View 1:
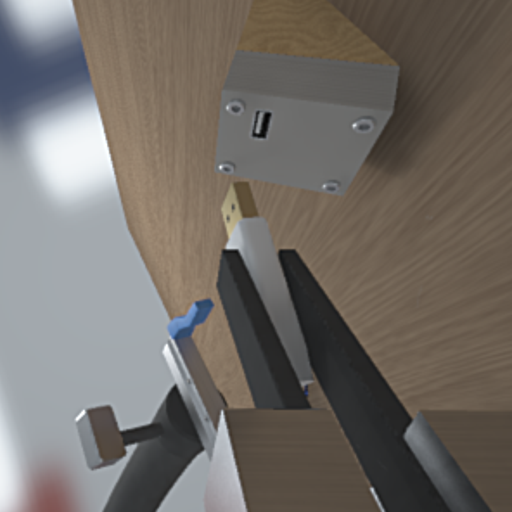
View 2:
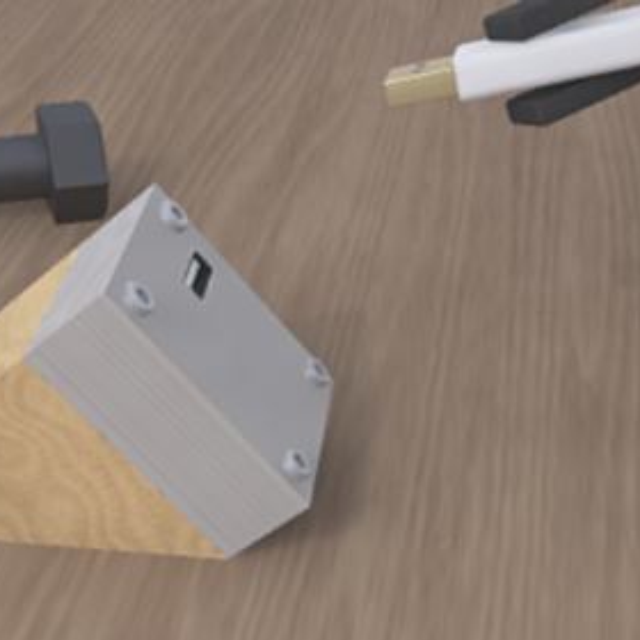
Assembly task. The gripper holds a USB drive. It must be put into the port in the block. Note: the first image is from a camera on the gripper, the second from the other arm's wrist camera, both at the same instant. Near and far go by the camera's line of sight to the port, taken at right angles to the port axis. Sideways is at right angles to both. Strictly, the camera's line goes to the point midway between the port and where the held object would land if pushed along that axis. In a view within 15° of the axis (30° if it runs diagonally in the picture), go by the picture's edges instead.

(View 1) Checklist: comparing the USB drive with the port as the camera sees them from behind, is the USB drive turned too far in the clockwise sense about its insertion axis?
Yes
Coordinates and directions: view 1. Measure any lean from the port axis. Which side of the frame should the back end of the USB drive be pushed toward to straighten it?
Left
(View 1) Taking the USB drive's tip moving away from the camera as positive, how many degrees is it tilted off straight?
2°
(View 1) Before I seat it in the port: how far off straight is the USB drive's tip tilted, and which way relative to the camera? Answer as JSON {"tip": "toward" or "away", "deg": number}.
{"tip": "away", "deg": 2}
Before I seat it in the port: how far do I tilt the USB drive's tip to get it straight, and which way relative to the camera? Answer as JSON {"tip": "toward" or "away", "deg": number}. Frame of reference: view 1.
{"tip": "toward", "deg": 2}
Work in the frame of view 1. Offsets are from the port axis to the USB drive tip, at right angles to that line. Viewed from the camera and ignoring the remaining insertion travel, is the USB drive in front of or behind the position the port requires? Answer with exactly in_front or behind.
in_front
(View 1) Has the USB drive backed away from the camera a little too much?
No
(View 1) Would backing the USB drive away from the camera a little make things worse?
No
